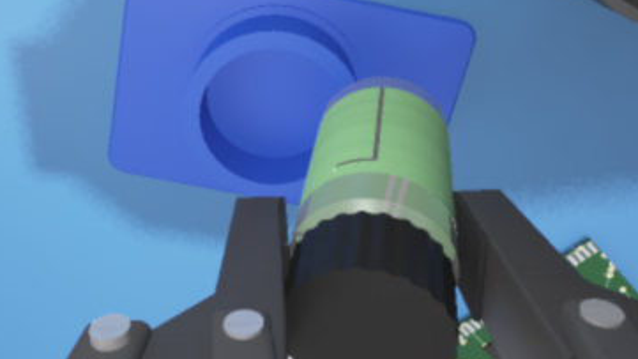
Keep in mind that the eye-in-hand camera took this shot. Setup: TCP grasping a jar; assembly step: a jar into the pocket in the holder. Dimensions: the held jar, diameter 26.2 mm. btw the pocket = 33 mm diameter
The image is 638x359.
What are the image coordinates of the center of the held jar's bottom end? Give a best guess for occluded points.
(383, 128)
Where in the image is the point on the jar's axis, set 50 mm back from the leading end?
(368, 302)
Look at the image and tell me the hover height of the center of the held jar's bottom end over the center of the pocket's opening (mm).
7 mm
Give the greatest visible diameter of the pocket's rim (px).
147 px
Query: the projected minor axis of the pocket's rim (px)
135 px
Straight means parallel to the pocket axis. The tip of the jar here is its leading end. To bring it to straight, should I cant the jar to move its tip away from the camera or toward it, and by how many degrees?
Tip away from the camera, 6°
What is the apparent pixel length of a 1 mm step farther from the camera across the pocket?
4.1
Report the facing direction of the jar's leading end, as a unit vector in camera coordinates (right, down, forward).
[0.20, -0.48, 0.86]
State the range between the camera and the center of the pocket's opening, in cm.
14.6 cm
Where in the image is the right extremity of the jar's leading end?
(437, 127)
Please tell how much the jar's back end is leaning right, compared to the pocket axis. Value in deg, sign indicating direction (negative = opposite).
-10
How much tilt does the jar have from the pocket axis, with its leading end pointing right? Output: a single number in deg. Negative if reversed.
10
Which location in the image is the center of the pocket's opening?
(272, 119)
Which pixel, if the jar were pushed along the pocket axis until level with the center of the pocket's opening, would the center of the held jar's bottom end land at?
(379, 115)
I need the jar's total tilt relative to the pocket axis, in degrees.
12°
